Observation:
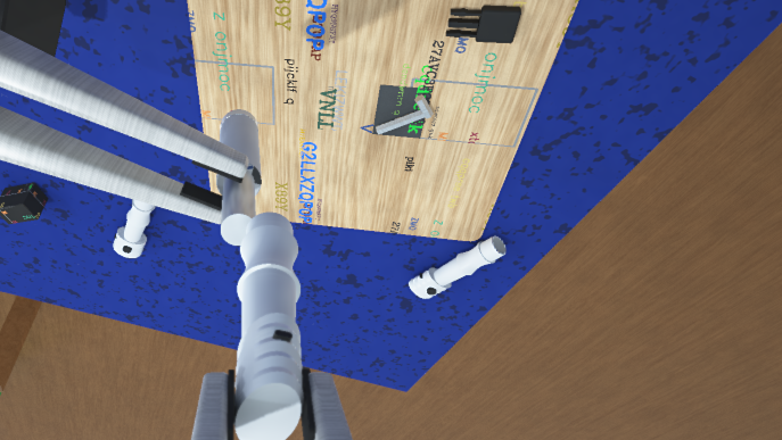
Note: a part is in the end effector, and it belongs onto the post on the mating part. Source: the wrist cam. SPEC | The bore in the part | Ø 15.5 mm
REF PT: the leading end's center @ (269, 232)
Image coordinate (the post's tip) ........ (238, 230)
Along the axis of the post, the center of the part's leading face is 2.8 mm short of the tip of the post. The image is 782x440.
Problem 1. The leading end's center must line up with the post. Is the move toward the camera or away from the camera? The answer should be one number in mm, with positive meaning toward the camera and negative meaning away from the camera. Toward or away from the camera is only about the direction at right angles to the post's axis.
-0.1
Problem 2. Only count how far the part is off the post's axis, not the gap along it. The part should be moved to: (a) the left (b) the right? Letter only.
a
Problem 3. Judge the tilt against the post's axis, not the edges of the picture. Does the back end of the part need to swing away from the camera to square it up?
No
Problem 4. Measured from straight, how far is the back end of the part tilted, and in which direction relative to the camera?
3.7°, away from the camera
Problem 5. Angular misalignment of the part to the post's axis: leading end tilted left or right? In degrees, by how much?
Right, 2.6°
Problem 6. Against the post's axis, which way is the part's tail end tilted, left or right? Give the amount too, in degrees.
Left, 2.6°
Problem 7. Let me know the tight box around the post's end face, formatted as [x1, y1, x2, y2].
[220, 214, 256, 245]
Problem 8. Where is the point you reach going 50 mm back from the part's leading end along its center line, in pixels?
(268, 312)
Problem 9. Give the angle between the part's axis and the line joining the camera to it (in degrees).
31.7°
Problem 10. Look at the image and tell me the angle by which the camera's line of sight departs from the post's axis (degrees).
27.8°
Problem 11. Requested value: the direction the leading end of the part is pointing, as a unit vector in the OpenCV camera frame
[0.01, -0.58, 0.81]
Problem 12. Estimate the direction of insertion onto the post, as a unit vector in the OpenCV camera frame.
[-0.03, -0.53, 0.85]
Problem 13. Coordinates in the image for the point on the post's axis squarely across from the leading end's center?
(238, 233)
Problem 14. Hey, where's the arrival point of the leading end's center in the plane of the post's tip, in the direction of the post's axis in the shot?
(269, 228)
